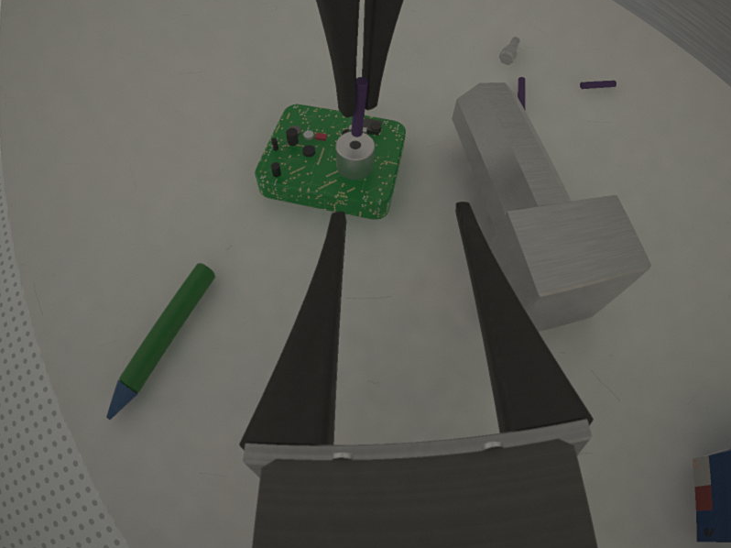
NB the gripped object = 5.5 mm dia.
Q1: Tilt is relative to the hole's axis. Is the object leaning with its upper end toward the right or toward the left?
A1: Its upper end is leaning toward the right.
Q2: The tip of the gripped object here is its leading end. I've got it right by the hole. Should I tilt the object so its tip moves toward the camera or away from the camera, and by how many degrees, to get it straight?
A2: Tip toward the camera, 6.6°
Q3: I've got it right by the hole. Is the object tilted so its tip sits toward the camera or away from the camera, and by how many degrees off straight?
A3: Tip away from the camera, 6.6°
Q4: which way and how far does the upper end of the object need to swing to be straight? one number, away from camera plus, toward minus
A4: +6.6°
